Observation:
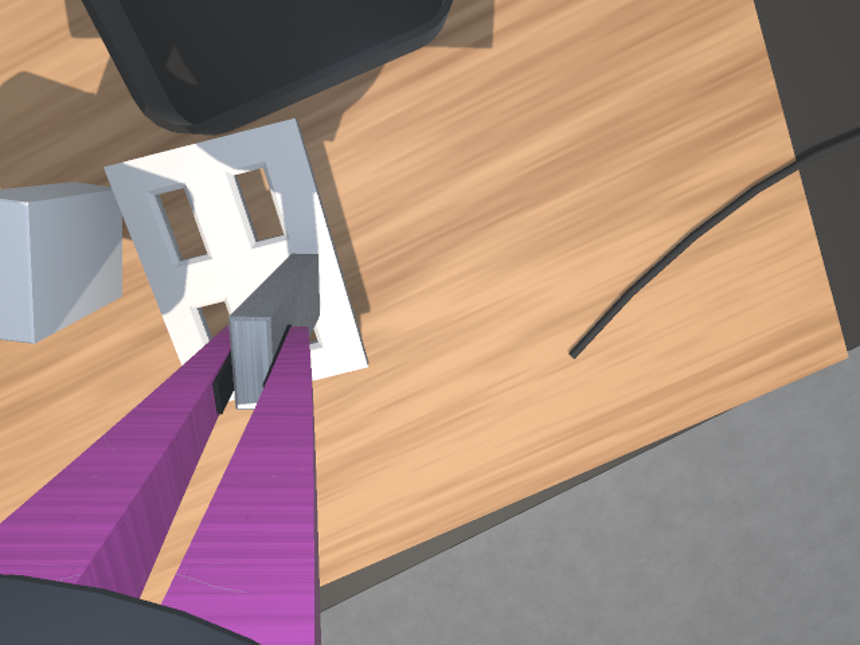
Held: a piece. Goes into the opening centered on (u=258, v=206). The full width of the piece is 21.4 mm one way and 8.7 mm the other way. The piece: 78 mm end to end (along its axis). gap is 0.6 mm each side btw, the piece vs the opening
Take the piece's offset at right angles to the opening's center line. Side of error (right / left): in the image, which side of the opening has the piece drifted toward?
Right

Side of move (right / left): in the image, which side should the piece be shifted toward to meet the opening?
Left

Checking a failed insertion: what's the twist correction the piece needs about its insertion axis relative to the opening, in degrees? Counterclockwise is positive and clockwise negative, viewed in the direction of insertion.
15°

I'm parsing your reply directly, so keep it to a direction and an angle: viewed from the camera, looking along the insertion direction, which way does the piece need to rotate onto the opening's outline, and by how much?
counterclockwise 15°

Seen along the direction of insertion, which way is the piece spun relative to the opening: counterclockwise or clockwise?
It's spun clockwise.

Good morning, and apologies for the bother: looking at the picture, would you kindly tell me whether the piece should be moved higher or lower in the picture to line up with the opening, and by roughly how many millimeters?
Higher, by 26.4 mm

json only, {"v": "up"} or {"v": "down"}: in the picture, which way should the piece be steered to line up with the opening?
{"v": "up"}

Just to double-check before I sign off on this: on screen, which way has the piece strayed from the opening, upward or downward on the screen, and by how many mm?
Downward, 26.4 mm
